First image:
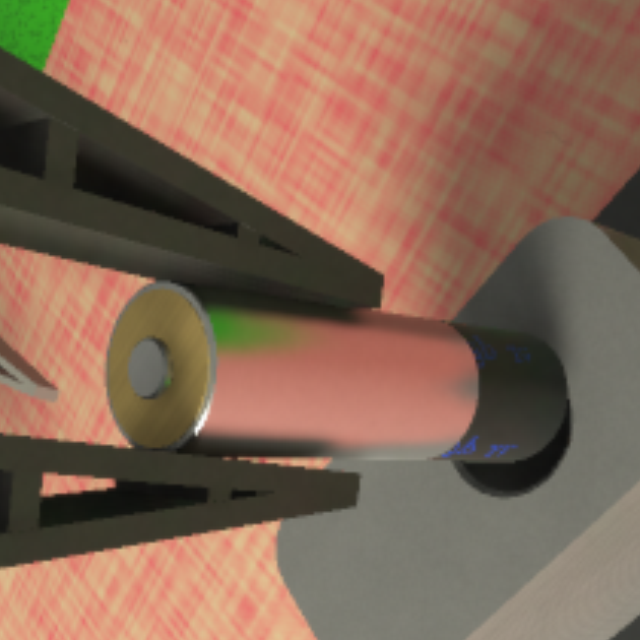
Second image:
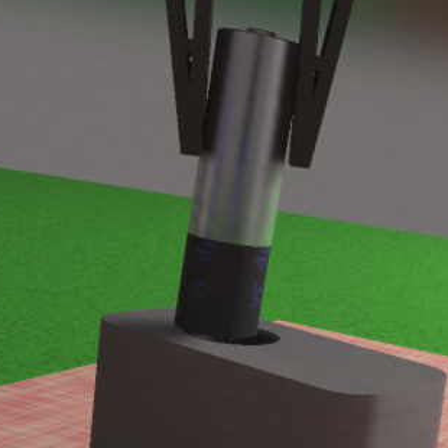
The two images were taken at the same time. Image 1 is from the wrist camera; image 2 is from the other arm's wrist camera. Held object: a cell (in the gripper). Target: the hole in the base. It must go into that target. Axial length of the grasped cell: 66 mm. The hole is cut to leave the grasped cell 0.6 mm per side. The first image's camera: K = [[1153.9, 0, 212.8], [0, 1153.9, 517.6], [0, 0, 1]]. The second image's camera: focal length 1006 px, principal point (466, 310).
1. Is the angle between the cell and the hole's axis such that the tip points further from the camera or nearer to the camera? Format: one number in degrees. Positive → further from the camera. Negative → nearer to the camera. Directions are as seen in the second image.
0

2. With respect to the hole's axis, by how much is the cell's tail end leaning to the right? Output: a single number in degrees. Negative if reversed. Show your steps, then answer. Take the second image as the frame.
Tip at (215, 329)
50 mm back along its center line: (250, 106)
If it were straight, that would be at (239, 104)
The difference has a component of 11.0 px to the right
At about 4.75 px/mm, that's 11.0 / 4.75 = 2.3 mm
Its tail end leans asin(2.3 / 50) = 3° that way, so its tip points to the left
Final answer: 3
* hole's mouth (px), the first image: (506, 423)
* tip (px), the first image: (511, 396)
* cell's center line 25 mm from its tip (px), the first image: (399, 388)
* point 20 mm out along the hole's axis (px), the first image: (419, 411)
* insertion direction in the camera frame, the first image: [0.74, 0.02, 0.67]
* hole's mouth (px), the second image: (232, 333)
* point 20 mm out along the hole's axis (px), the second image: (241, 246)
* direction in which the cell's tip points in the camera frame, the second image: [-0.19, 0.97, 0.15]
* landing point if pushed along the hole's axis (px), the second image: (215, 331)
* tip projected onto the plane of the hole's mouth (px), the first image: (513, 397)

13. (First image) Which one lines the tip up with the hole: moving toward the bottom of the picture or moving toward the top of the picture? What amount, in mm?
down, 3.8 mm

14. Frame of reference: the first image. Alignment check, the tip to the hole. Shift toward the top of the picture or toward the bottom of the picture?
down
